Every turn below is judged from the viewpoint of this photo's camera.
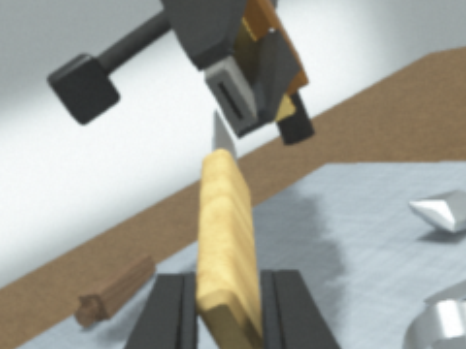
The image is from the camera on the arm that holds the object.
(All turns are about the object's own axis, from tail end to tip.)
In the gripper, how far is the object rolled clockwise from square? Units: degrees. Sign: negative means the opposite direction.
-25
